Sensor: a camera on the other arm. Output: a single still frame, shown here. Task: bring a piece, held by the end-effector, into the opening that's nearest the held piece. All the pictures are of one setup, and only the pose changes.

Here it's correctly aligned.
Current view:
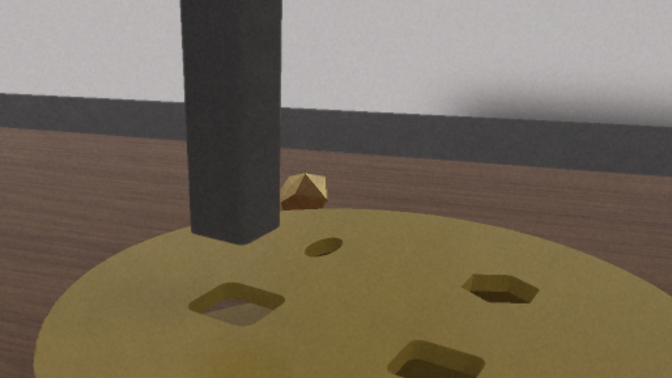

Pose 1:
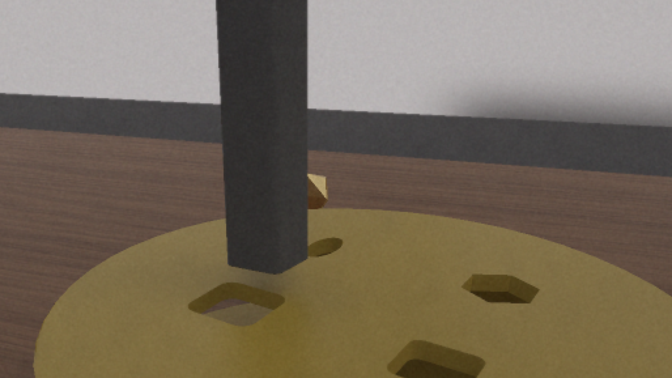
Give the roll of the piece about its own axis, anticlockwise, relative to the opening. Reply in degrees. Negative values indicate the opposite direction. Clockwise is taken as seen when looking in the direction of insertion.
1
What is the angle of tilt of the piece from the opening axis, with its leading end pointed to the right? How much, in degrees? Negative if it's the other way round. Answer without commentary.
1
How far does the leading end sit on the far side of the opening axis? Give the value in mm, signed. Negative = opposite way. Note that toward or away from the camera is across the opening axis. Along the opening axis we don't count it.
10
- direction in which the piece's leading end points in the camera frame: [0.05, 0.94, 0.35]

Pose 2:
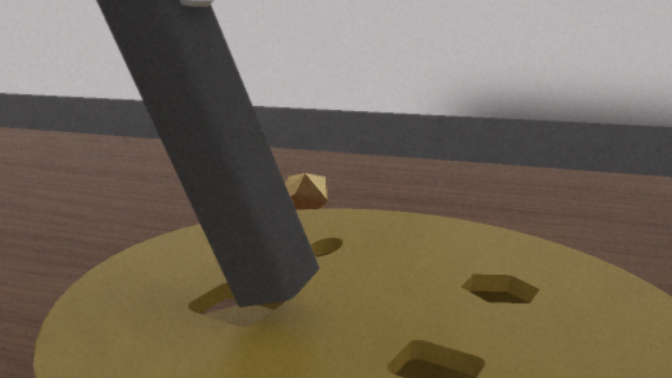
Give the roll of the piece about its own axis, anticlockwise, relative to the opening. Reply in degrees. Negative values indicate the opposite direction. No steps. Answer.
3
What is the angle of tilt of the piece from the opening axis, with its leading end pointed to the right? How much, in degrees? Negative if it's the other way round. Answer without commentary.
23
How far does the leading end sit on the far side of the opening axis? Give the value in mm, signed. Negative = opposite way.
-6
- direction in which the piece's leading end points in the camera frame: [0.40, 0.86, 0.30]

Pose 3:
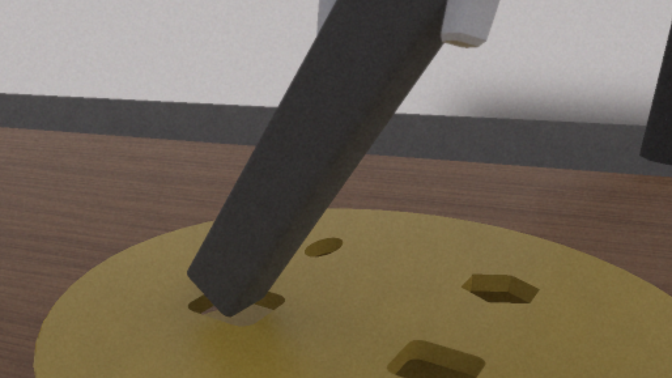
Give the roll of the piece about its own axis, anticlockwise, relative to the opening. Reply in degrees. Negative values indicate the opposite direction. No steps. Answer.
-3
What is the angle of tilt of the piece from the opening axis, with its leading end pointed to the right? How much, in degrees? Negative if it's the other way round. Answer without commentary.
-24
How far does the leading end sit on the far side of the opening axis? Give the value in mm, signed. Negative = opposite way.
1
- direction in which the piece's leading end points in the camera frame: [-0.39, 0.62, 0.68]

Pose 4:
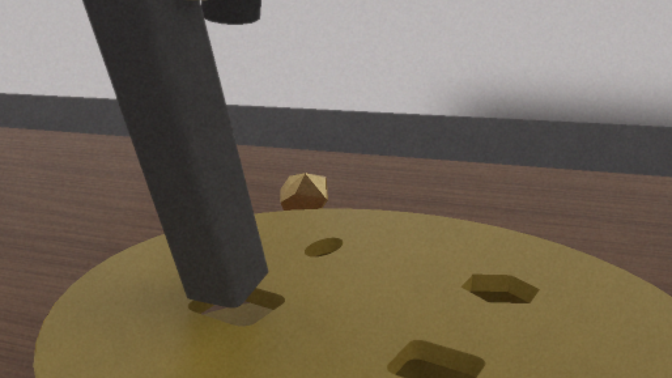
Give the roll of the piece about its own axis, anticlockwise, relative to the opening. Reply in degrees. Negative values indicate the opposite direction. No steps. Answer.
2
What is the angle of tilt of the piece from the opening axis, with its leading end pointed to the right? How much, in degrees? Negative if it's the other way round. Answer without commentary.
13
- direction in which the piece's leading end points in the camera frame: [0.24, 0.79, 0.57]

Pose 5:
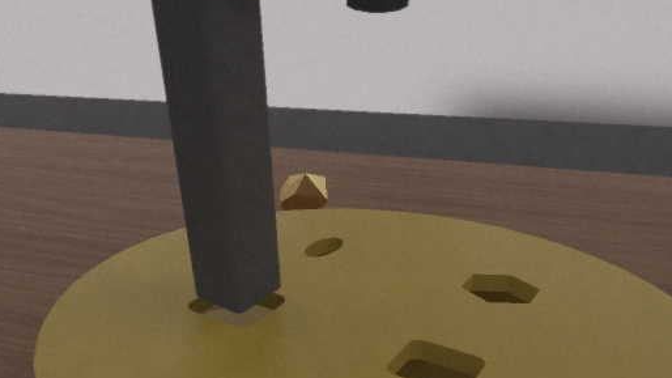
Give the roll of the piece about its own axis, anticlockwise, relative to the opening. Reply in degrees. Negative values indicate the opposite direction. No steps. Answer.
-8
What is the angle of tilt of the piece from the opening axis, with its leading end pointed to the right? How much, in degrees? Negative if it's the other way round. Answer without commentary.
5
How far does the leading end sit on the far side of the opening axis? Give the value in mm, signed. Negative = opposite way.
1
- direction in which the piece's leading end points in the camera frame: [0.11, 0.85, 0.52]

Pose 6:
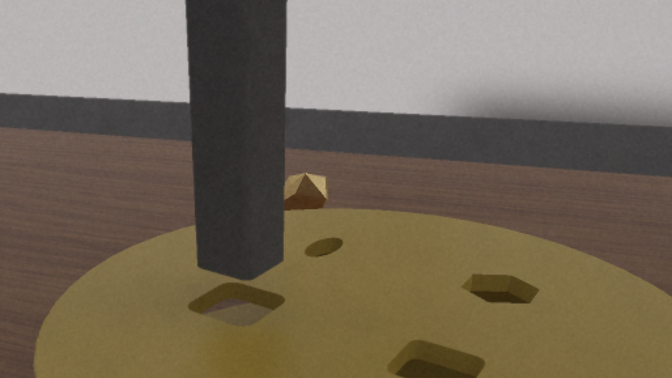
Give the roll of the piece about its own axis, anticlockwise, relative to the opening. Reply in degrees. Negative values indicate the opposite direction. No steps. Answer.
0
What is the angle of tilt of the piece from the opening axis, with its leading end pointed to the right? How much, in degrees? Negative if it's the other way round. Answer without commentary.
0
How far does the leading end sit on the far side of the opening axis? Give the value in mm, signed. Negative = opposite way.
0
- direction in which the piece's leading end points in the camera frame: [0.03, 0.91, 0.42]

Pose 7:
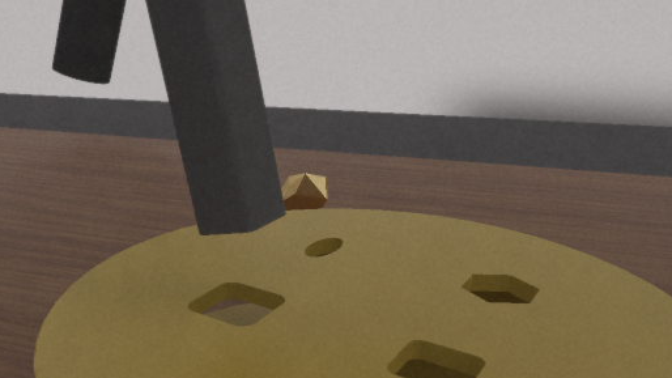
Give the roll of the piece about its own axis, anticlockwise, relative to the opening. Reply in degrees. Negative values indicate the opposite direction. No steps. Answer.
1
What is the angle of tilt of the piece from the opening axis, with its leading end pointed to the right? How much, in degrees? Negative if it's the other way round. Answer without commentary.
11
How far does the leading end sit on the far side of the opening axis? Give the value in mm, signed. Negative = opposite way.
0
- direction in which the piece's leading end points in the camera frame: [0.21, 0.94, 0.27]
